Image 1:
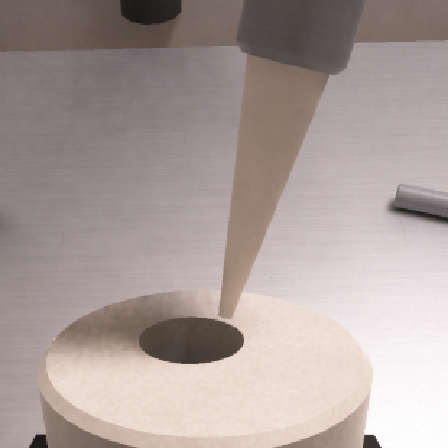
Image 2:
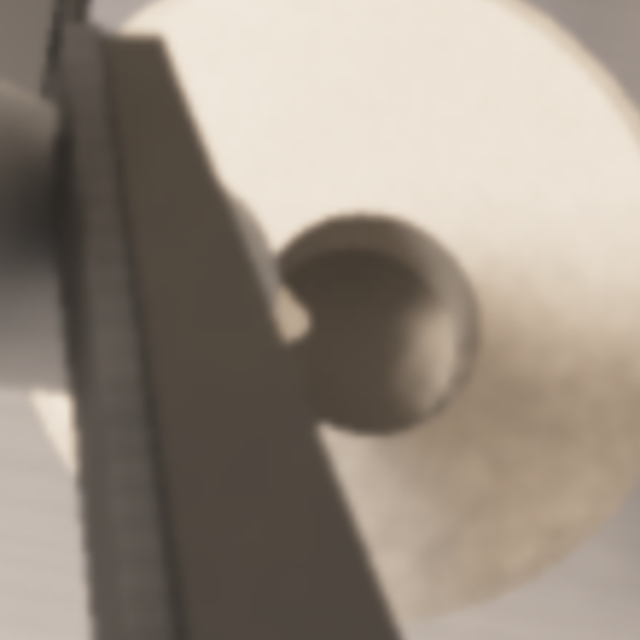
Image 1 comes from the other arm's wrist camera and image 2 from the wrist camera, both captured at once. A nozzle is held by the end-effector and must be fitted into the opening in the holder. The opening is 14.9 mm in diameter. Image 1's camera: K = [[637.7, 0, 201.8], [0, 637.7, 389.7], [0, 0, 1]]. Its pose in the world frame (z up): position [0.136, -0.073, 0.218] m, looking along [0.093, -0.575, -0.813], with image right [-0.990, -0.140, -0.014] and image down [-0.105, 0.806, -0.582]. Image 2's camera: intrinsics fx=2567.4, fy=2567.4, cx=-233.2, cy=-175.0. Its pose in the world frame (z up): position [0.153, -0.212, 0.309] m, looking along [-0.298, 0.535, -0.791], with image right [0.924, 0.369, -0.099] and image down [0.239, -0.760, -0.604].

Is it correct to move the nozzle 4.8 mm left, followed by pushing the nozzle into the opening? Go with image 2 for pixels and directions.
No. That move goes the wrong way. Swing the nozzle's tail end 12° right, pivoting on its tip. Move the nozzle 4.8 mm right. Then slide it straight in.
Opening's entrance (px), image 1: (191, 339)
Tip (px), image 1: (225, 316)
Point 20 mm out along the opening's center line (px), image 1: (189, 194)
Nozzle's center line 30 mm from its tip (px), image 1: (283, 83)
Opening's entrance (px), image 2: (366, 322)
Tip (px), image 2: (292, 322)
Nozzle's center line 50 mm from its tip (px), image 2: (67, 258)
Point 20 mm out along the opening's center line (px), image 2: (375, 305)
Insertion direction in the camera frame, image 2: [0.20, 0.24, 0.95]
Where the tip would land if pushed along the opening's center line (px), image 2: (292, 324)
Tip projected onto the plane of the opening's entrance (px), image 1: (224, 336)
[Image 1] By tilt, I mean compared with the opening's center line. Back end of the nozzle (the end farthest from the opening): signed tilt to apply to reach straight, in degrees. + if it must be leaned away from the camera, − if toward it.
-2°
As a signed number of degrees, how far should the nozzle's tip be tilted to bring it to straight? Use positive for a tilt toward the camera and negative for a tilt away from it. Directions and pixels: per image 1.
-2°
